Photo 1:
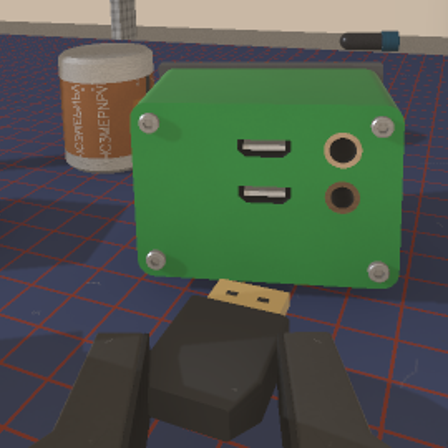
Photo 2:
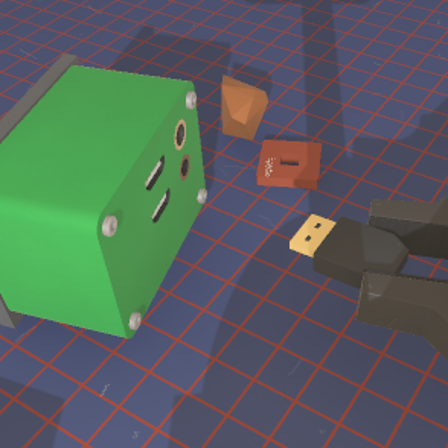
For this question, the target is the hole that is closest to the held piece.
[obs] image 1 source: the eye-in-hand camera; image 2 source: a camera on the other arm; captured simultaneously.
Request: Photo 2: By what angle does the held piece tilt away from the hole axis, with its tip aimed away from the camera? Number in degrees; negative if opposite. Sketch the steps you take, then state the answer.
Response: If it were straight, the held piece would be seen about 81° from end-on
It's seen about 70° from end-on
Its tail end leans 81 - 70 = 11° towards the camera, so its tip points away from the camera
Final answer: 11
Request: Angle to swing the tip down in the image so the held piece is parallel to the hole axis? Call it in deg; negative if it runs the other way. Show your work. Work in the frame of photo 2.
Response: Tip at (300, 232)
30 mm back along its center line: (393, 267)
If it were straight, that would be at (400, 251)
The difference has a component of 16.9 px down in the image
At about 3.48 px/mm, that's 16.9 / 3.48 = 4.9 mm
Its tail end leans asin(4.9 / 30) = 9° that way, so its tip points up in the image
Final answer: 9
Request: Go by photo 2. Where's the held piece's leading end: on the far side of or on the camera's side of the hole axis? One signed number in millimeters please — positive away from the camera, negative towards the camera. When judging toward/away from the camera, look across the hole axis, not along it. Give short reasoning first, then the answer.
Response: Photo 2: tip at (300, 232), hole at (161, 206)
Photo 1: tip at (254, 295), hole at (264, 195)
Let g be the gap along the axis, d the offset away from photo 2's camera, and s the offset downward in photo 2
s ≈ 0.1 mm
In photo 2 it looks 42.0 mm out along the axis: 0.93 g + 0.37 d = 42.0
In photo 1 it looks -0.1 mm across the axis (right is positive): 0.78 d - 0.63 s = -0.1
Solving: g = 45.2 mm, d = 0.0 mm
Final answer: 0.0
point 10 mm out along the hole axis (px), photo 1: (262, 212)
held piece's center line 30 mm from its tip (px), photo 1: (192, 405)
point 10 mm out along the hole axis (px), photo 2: (191, 212)
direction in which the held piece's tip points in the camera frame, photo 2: [-0.85, -0.36, 0.39]
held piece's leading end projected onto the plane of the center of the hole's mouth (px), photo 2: (161, 207)
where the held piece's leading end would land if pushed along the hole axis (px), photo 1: (264, 195)
